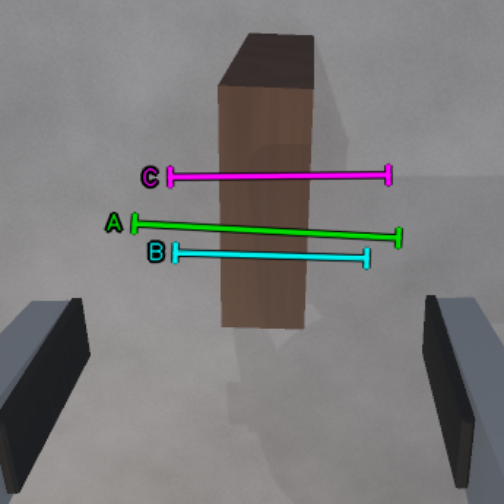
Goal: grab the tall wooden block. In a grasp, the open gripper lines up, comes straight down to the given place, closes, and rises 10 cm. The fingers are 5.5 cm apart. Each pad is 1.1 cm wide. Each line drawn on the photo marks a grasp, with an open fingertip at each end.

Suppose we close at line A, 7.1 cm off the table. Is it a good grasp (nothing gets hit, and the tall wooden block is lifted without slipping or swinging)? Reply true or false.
false
